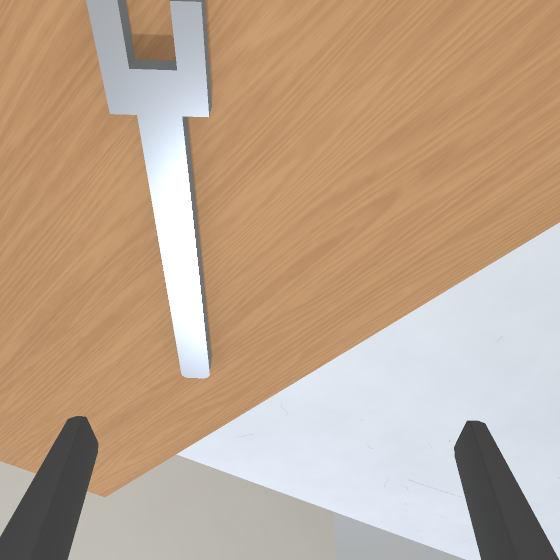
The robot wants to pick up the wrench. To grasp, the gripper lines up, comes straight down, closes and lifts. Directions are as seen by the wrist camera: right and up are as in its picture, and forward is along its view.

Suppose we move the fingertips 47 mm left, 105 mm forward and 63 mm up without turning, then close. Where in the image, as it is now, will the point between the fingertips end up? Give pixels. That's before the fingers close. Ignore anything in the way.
[178, 228]

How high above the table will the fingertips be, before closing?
6 mm

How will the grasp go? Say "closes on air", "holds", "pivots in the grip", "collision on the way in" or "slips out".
holds
